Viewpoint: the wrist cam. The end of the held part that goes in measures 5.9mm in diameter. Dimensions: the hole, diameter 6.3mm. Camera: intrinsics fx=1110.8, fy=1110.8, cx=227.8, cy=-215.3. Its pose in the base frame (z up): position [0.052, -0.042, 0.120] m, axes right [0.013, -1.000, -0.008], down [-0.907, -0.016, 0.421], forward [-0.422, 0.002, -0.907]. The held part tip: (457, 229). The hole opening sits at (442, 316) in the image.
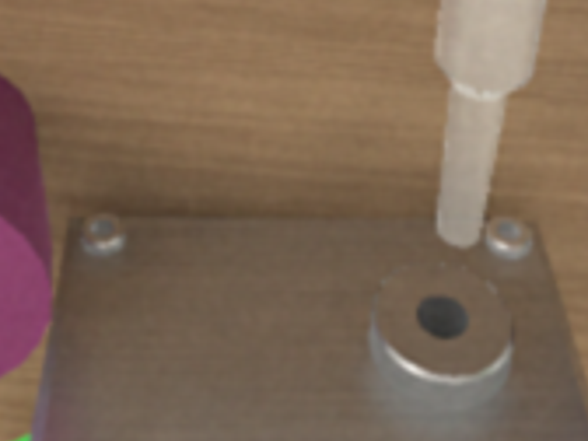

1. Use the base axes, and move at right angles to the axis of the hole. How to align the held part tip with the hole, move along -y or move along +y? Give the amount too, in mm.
+y, 0.3 mm
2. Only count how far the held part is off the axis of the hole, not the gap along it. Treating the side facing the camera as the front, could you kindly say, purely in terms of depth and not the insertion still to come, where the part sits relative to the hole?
In front of it
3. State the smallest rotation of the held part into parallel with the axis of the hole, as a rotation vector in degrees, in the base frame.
[0, 2, 1]
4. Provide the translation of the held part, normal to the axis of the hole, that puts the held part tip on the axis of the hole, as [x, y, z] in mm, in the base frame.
[0.0, 0.3, -1.1]
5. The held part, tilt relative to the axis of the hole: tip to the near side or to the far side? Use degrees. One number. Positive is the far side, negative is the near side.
+2
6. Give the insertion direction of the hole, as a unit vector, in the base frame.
[-1.00, -0.01, 0.00]
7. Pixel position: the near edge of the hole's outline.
(439, 338)
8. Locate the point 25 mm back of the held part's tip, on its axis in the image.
(483, 58)
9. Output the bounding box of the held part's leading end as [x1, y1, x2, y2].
[436, 213, 478, 246]
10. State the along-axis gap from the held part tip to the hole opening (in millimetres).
15.5 mm
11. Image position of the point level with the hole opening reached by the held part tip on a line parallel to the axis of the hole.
(446, 324)
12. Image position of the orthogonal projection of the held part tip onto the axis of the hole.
(453, 221)
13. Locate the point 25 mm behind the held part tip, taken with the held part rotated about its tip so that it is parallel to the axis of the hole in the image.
(478, 53)
